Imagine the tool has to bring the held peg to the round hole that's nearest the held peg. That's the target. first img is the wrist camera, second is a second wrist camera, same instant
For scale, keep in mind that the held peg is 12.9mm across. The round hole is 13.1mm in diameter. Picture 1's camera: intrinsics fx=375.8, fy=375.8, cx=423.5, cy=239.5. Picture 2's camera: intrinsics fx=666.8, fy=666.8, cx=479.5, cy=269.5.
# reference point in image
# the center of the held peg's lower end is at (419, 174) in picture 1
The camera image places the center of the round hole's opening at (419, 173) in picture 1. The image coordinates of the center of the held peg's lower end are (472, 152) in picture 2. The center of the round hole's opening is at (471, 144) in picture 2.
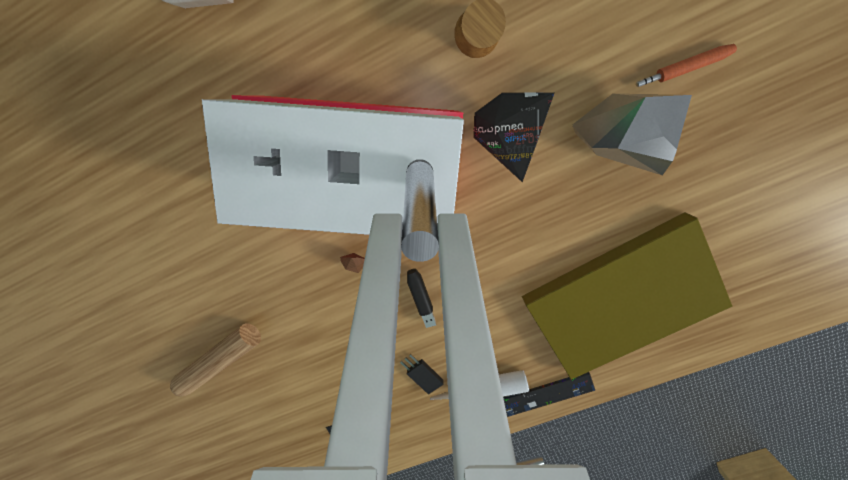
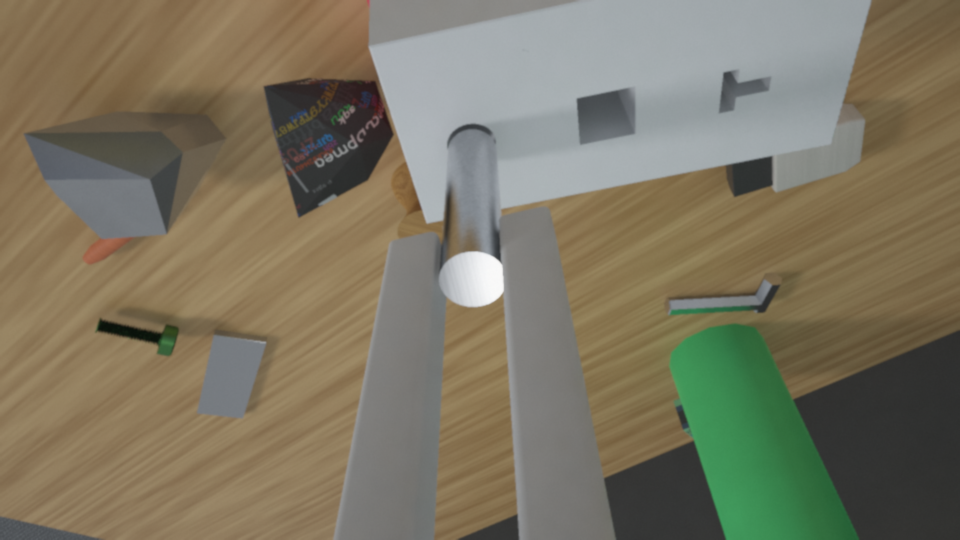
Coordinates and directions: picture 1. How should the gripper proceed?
Swing the held peg's rear end 14 degrees toward the top of the picture, pivoting on its tip. Then slide it straight in.
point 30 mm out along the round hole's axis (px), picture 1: (417, 187)
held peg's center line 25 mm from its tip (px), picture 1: (419, 200)
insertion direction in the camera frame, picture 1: [0.02, -0.35, 0.94]
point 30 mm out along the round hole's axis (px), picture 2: (483, 222)
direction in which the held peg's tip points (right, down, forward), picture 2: [-0.01, -0.57, 0.82]
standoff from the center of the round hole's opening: 3.5 mm
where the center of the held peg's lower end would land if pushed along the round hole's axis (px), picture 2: (471, 144)
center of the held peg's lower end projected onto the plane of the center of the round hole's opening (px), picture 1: (420, 173)
